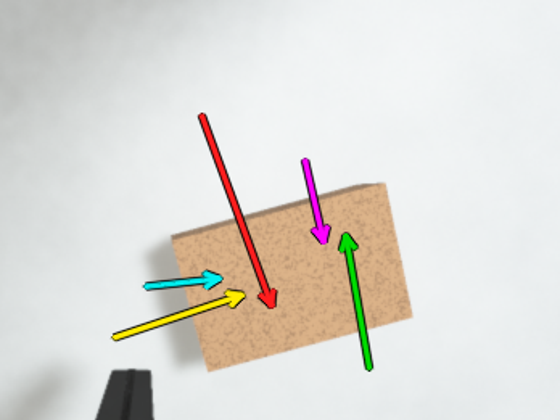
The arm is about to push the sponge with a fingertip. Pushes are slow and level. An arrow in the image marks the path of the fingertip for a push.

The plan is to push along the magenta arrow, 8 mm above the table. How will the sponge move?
It slides, and turns clockwise by about 25° (seen from above).
